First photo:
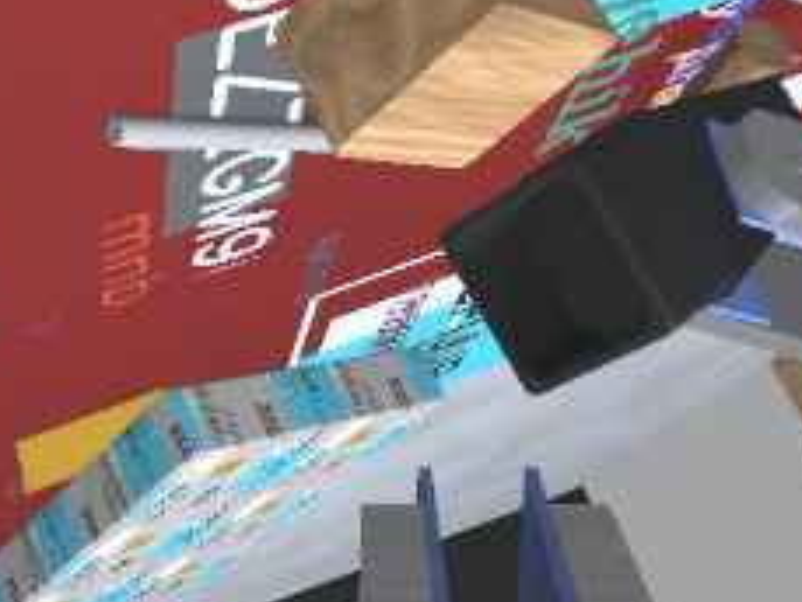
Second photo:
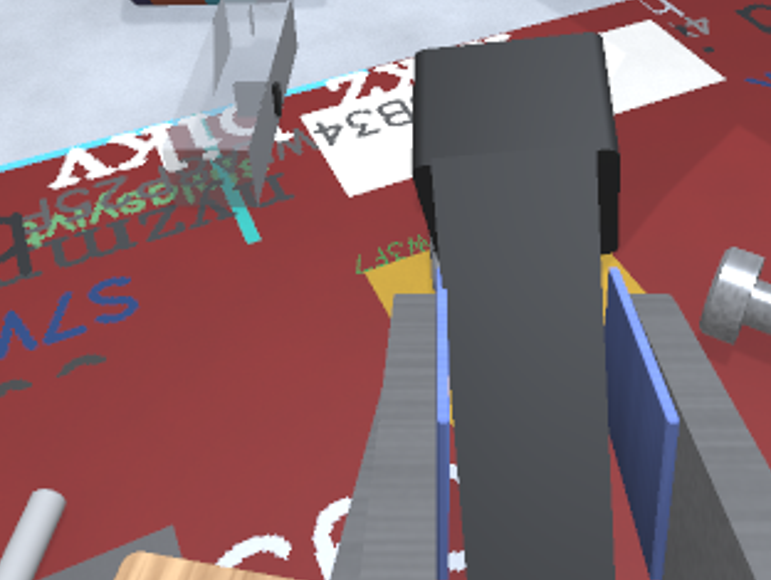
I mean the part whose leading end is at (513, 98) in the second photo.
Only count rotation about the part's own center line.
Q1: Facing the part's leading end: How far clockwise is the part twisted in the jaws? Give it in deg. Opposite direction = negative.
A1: 9

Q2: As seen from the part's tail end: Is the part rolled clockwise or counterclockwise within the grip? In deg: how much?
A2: counterclockwise, 9 degrees

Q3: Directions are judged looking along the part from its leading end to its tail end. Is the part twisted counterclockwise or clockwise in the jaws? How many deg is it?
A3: clockwise, 9 degrees

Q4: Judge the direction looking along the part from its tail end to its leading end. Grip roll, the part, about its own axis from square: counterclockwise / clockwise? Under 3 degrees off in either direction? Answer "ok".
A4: counterclockwise
